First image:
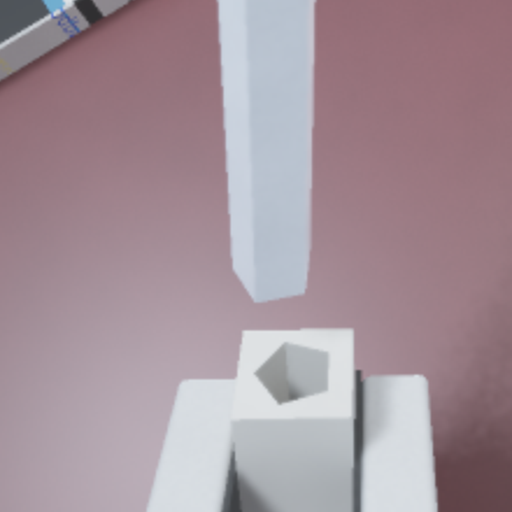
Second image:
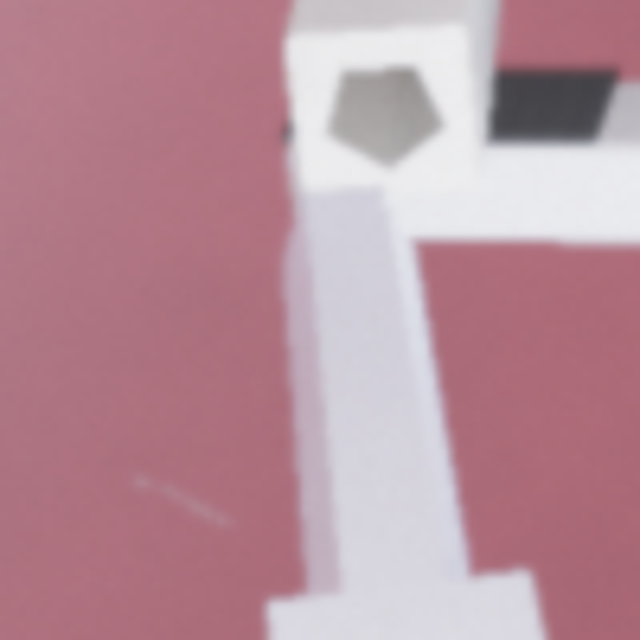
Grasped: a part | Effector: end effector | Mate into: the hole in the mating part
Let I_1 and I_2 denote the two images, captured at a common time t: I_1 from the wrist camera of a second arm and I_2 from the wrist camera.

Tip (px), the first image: [274, 272]
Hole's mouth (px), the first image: [294, 372]
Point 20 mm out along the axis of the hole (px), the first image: [285, 240]
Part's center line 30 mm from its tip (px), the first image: [271, 70]
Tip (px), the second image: [346, 234]
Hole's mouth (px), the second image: [384, 114]
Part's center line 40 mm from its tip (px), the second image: [386, 555]
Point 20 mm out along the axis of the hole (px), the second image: [358, 256]
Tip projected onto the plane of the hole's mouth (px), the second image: [365, 135]
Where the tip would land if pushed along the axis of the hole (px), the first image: [281, 362]
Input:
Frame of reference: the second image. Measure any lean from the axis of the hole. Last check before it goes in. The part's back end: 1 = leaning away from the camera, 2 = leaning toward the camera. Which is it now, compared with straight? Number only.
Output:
2
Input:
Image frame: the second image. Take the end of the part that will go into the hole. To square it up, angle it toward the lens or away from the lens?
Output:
Toward the lens
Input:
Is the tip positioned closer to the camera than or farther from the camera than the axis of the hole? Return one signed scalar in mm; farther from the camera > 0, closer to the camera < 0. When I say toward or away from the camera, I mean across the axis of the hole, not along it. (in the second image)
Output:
2
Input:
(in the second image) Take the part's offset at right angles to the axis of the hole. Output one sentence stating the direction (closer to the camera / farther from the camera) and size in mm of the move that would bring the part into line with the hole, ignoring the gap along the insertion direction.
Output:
Move it 2 mm closer to the camera.
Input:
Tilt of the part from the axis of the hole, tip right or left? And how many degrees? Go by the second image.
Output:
Left, 8°
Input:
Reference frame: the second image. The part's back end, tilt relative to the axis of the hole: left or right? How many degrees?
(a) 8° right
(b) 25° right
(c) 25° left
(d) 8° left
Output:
a
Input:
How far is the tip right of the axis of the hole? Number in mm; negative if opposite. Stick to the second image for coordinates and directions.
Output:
-1
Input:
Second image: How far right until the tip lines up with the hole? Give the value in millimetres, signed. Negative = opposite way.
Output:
1
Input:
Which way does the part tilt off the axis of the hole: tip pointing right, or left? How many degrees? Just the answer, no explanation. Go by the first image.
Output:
Left, 2°
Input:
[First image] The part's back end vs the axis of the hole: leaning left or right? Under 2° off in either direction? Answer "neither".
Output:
Right
